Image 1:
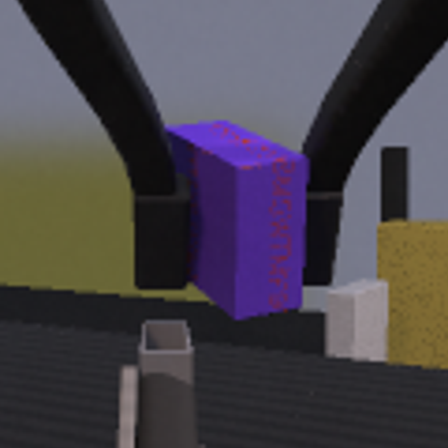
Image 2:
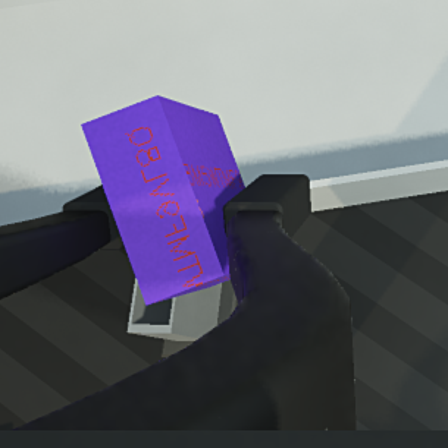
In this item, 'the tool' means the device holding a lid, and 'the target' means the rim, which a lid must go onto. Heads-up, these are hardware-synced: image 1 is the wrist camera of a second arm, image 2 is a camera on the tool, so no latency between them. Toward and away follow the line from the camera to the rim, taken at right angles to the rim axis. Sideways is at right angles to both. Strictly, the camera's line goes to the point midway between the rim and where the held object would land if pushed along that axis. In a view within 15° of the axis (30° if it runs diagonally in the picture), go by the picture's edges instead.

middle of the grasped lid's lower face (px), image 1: [229, 284]
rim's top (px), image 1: [165, 336]
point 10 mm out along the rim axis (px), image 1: [164, 280]
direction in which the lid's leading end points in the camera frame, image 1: [0.01, 0.93, 0.36]
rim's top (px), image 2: [158, 265]
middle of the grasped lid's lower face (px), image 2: [214, 200]
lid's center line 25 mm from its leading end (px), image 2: [158, 199]
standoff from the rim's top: 7 mm
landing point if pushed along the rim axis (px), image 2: [227, 209]
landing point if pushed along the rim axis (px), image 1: [229, 322]
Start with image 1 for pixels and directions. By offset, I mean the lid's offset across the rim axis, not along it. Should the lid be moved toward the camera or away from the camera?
toward the camera
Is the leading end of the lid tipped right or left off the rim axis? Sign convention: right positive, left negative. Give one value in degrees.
-1
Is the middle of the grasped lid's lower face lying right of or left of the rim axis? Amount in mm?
right, 12 mm
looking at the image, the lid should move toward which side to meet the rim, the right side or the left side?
the left side
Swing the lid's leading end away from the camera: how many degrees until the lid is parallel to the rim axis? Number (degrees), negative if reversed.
-14
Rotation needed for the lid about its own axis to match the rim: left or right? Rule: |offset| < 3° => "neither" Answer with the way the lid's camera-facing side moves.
left
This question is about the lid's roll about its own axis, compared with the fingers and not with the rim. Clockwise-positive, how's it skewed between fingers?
-21°
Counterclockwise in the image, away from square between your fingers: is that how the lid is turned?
Yes
